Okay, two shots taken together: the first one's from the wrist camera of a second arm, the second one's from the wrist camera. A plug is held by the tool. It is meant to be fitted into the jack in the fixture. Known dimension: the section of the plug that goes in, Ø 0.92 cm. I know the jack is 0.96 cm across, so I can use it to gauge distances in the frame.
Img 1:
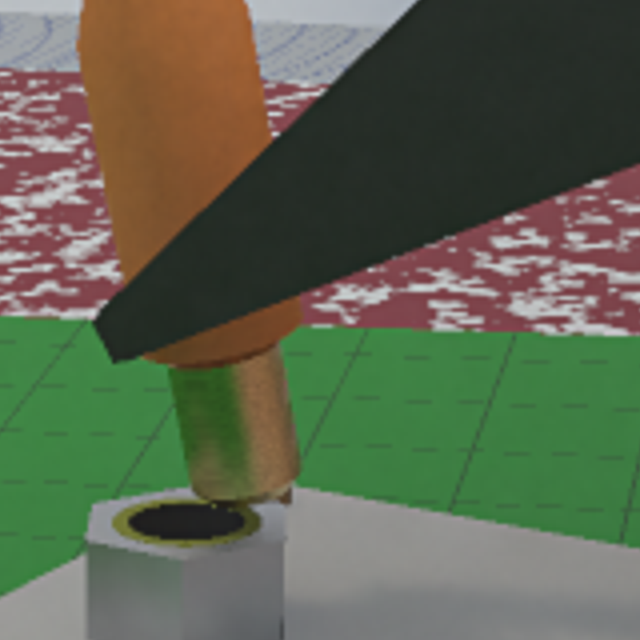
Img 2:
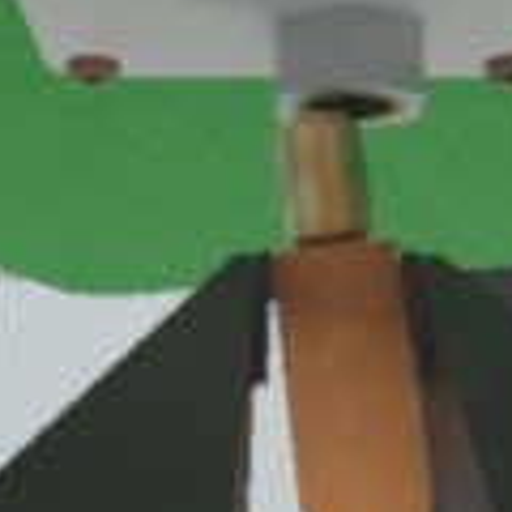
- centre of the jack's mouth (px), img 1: (186, 522)
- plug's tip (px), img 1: (249, 493)
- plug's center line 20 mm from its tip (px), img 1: (206, 262)
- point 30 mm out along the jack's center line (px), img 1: (190, 162)
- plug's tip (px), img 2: (315, 115)
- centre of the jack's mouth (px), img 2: (349, 107)
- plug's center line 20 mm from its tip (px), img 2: (340, 306)
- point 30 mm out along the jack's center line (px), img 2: (354, 390)
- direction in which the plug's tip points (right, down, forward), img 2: [-0.13, -0.96, 0.24]
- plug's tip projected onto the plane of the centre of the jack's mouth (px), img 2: (315, 97)
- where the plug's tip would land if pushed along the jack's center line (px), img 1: (248, 516)

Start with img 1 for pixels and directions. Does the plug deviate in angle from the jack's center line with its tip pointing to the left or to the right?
right

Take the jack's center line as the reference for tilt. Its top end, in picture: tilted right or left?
left

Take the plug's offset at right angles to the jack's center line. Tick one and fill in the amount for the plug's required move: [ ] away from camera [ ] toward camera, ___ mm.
Toward camera, 1.3 mm

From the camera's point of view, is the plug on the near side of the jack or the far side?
The far side.
